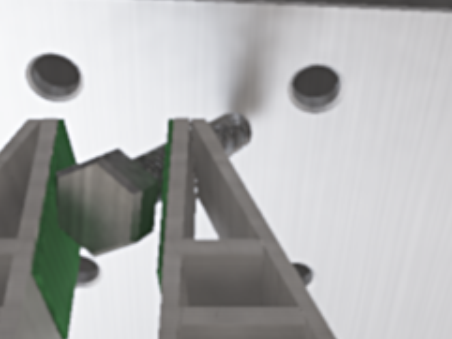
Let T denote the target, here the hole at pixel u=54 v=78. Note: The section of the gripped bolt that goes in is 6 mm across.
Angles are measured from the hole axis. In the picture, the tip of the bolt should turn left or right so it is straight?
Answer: left
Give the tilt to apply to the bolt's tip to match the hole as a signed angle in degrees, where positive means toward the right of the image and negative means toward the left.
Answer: -23.6°
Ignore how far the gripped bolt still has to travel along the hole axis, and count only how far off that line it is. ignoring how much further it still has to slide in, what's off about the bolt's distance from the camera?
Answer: it's too far
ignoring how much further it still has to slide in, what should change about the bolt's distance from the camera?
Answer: make it closer
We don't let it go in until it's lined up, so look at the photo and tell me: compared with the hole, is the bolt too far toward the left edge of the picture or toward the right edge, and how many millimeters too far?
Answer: Toward the right edge, 26 mm
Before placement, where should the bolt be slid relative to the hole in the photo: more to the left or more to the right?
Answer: It should be slid more to the left.
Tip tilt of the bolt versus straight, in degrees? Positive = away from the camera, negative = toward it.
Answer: +18.6°
